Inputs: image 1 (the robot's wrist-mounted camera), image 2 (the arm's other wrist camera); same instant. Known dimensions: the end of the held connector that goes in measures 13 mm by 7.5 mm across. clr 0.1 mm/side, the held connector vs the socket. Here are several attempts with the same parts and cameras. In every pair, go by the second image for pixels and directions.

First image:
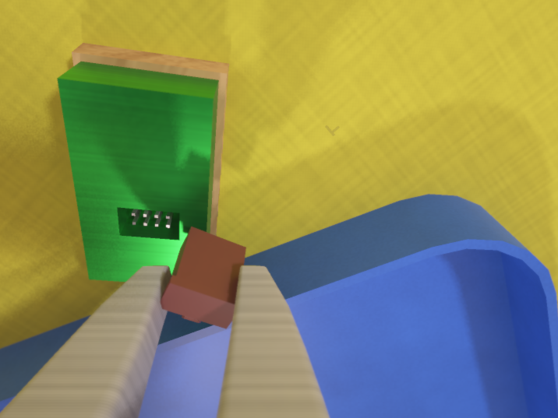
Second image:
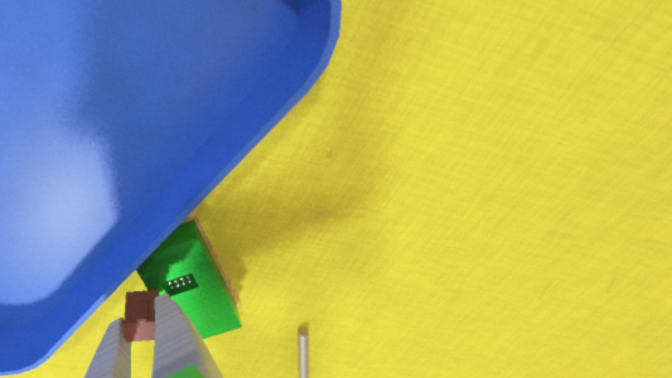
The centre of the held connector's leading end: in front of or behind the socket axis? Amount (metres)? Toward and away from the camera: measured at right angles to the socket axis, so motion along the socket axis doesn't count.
behind, 0.003 m
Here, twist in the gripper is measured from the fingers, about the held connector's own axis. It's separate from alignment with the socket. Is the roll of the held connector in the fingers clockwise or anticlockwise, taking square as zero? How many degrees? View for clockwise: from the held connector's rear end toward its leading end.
clockwise, 28 deg
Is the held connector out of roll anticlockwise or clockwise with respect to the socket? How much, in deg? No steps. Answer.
clockwise, 19 deg
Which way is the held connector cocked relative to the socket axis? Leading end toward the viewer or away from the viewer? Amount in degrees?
away, 5 deg
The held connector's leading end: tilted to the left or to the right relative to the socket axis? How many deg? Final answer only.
left, 1 deg
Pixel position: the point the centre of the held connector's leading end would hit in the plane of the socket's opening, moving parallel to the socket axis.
(143, 292)

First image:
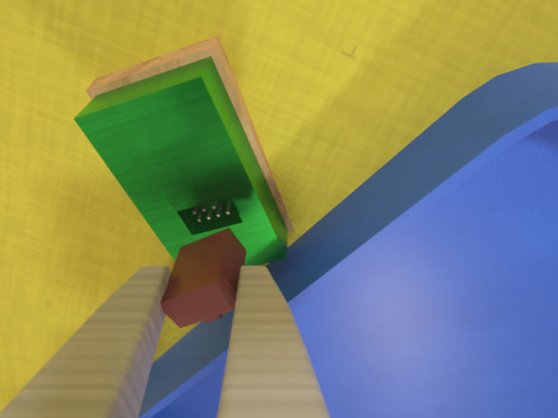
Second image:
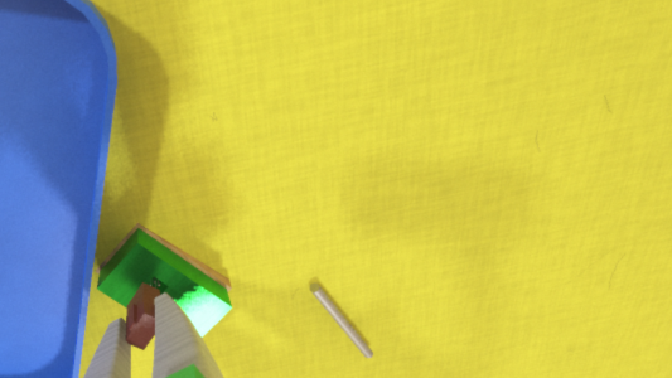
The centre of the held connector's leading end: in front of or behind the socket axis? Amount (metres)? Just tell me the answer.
in front, 0.003 m
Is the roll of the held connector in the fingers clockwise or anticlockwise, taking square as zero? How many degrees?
anticlockwise, 26 deg
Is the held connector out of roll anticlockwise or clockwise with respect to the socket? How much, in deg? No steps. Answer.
anticlockwise, 9 deg
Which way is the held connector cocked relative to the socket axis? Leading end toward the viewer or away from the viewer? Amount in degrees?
toward, 1 deg
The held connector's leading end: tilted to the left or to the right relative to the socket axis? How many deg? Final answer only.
left, 2 deg
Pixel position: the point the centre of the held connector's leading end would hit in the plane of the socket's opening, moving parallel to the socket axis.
(143, 286)
